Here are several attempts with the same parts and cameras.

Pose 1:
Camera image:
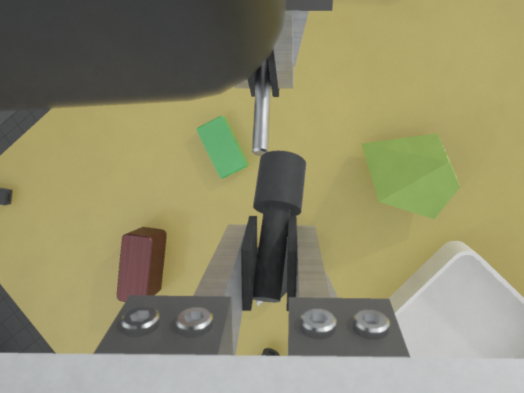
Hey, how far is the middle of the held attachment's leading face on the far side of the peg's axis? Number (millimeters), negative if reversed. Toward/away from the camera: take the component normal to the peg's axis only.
-3.7
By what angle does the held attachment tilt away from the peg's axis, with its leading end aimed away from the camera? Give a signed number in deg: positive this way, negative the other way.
+1
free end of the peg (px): (259, 153)

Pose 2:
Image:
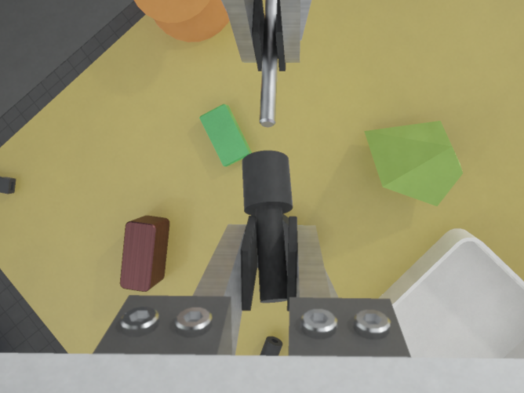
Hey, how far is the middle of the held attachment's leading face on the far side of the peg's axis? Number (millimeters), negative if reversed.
-1.4
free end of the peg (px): (267, 124)
